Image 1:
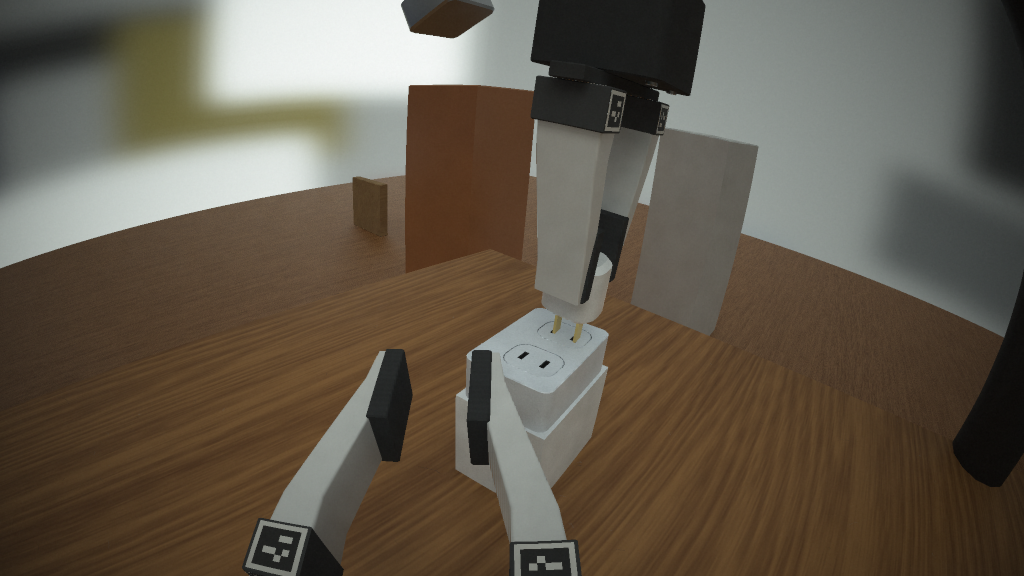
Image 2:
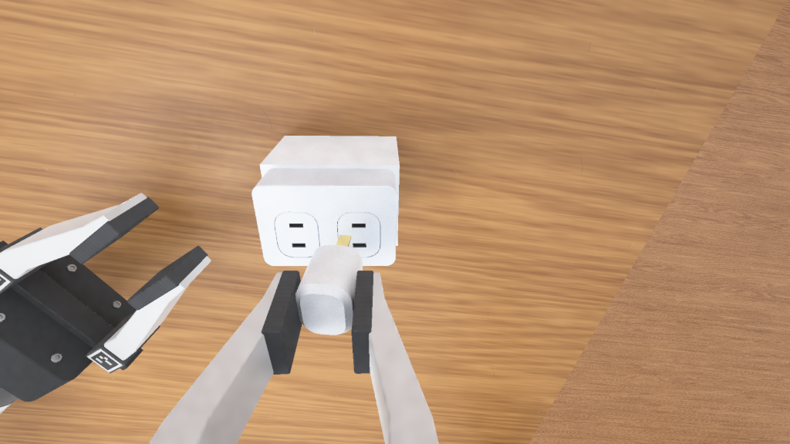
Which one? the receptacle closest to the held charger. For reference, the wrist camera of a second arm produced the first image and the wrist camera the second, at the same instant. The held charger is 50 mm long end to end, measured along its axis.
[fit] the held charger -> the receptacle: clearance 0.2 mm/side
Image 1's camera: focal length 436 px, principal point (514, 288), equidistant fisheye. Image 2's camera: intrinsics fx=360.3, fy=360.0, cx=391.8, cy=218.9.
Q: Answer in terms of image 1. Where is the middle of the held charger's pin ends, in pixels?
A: (566, 335)

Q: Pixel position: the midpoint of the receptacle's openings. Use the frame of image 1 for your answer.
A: (564, 334)

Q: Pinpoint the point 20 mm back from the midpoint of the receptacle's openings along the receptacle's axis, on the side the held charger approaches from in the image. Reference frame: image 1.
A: (569, 302)

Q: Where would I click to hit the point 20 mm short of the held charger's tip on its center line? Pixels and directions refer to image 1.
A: (571, 305)

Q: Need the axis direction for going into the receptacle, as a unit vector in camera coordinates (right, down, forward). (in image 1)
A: [-0.08, 0.91, 0.41]

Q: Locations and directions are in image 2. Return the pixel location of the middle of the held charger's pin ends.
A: (346, 245)

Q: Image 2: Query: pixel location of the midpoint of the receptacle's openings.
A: (359, 235)

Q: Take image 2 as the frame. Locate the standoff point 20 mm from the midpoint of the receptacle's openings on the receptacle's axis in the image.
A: (356, 256)

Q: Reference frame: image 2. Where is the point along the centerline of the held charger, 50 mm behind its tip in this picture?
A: (323, 314)

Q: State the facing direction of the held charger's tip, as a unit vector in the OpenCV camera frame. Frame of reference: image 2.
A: [0.09, -0.54, 0.84]

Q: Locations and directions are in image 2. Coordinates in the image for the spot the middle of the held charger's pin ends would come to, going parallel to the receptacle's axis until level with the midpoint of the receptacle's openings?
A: (346, 241)

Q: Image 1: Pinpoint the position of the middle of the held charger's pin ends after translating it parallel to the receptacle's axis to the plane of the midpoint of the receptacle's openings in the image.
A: (565, 341)

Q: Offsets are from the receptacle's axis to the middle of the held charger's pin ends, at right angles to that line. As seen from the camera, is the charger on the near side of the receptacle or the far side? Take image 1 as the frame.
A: near

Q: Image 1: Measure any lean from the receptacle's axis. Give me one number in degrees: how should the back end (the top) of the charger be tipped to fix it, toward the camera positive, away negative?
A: -8°

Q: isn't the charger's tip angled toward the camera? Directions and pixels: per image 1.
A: no
